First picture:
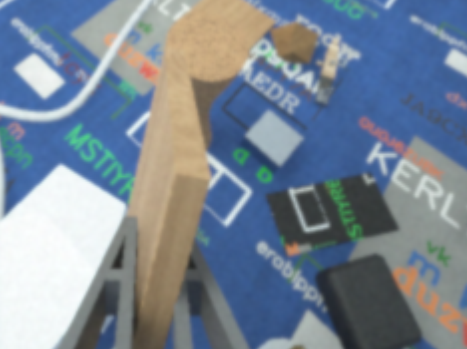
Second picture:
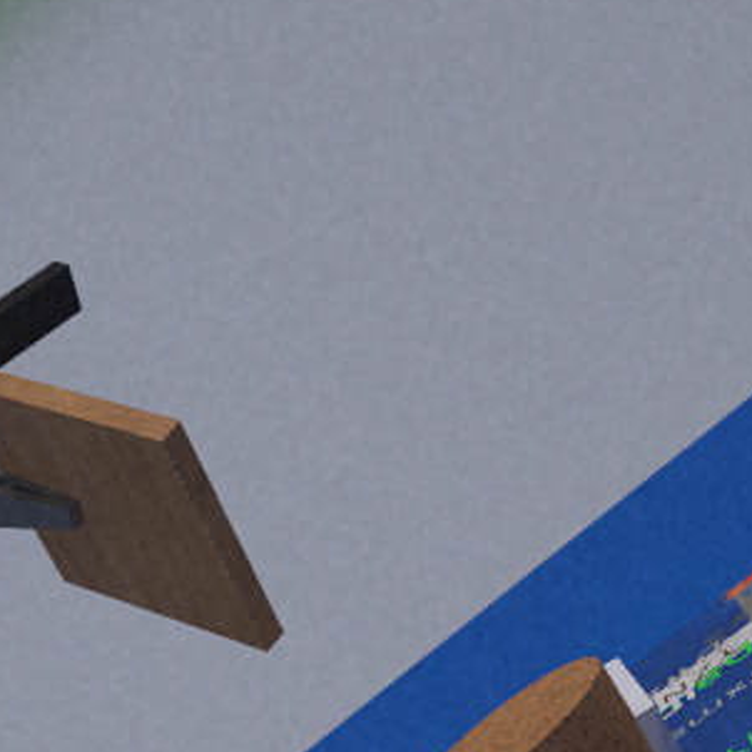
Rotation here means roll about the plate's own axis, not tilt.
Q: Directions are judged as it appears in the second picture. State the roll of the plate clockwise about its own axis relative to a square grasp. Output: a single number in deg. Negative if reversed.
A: -12

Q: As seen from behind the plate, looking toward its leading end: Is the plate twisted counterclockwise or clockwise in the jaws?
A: Clockwise
